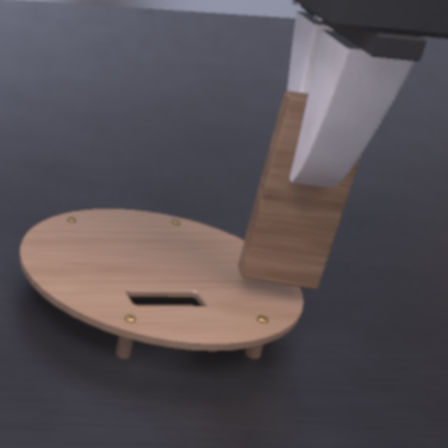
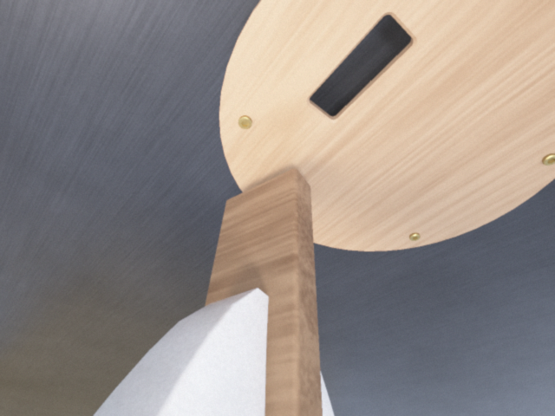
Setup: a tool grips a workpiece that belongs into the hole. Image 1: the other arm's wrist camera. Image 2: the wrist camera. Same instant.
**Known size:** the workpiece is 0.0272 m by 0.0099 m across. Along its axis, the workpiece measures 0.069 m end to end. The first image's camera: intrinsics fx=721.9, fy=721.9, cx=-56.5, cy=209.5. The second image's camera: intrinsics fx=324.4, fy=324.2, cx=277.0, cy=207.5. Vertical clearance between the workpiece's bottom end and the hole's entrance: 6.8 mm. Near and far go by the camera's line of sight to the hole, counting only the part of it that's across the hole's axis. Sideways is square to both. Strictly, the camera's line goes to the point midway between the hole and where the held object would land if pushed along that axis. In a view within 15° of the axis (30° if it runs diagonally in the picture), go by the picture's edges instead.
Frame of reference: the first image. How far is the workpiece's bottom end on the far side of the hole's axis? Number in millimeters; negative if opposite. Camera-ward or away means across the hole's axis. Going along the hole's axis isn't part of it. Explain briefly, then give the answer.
The first image: tip at (276, 278), hole at (166, 297)
The second image: tip at (267, 192), hole at (358, 74)
Let g be the gap along the axis, d the offset away from the first image's camera, and s the offset to the right in the first image
s ≈ 35.2 mm
In the first image it looks 16.5 mm out along the axis: 0.88 g + 0.47 d - 0.03 s = 16.5
In the second image it looks 22.2 mm out along the axis: 0.43 g + 0.9 d - 0.09 s = 22.2
Solving: g = 6.6 mm, d = 25.0 mm
So: +25.0
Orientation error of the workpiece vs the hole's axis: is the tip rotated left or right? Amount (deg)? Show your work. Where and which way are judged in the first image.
Tip at (276, 278)
30 mm back along its center line: (298, 205)
If it were straight, that would be at (297, 205)
The difference has a component of 0.5 px right
At about 3.08 px/mm, that's 0.5 / 3.08 = 0.2 mm
Its back end leans asin(0.2 / 30) = 0° that way
So: 0 deg
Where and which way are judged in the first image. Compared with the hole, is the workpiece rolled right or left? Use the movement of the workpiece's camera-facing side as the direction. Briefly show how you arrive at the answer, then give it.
Across its tip, its midline runs from (240, 272) to (312, 284)
Matched to the hole, that would run from (244, 277) to (307, 279)
So it's rolled about 19° left
So: Left
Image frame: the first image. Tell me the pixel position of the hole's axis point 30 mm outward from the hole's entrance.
(182, 224)
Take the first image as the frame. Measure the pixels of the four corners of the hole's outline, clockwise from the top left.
(125, 289), (196, 290), (207, 305), (134, 304)
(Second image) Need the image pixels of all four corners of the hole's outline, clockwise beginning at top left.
(388, 12), (416, 42), (334, 122), (307, 101)
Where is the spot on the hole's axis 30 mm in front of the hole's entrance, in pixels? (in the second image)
(379, 139)
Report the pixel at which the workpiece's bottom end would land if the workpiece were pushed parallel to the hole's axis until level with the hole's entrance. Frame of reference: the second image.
(268, 179)
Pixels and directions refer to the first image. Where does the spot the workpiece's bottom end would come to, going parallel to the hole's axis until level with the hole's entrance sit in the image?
(271, 294)
